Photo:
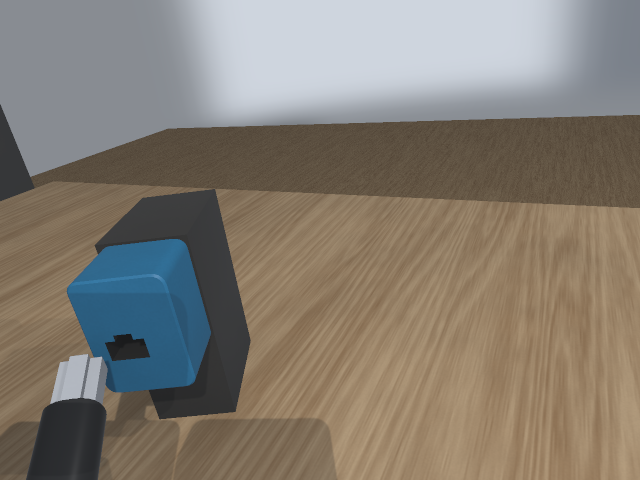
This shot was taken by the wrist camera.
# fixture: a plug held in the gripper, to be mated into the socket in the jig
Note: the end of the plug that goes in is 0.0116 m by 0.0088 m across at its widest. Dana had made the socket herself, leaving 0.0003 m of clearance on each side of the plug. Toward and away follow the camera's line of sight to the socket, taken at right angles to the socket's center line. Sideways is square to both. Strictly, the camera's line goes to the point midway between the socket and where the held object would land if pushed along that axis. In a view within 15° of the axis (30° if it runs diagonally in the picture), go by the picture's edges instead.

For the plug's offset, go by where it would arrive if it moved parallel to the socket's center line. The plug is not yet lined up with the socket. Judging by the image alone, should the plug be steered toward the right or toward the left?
Toward the right
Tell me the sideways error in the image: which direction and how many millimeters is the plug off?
Left, 8 mm
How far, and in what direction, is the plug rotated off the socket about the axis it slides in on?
9 degrees clockwise
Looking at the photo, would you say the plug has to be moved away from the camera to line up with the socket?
No
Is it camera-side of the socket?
No.
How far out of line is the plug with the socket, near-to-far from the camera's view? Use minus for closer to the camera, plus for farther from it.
+8 mm
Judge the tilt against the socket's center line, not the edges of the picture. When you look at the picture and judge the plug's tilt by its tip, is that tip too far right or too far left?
The tip is too far left.
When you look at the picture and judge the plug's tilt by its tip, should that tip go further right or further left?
The tip should go further right.
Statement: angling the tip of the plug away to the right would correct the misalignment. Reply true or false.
true
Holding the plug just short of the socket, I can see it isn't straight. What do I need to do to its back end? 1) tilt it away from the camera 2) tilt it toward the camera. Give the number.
2
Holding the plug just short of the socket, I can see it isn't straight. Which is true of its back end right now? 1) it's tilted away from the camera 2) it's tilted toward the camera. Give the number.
1
